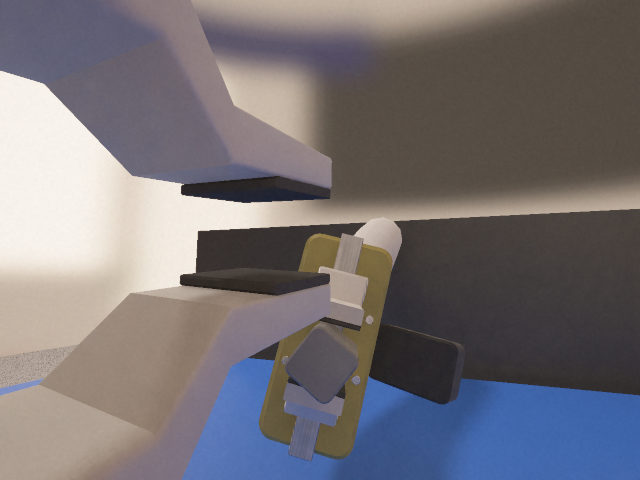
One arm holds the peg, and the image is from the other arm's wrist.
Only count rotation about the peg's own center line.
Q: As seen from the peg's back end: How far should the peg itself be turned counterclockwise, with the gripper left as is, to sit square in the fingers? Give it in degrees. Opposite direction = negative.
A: -25
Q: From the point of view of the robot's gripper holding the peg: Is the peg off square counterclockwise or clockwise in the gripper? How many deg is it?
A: 25 degrees counterclockwise
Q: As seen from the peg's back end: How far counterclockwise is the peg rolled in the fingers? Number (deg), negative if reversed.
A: 25
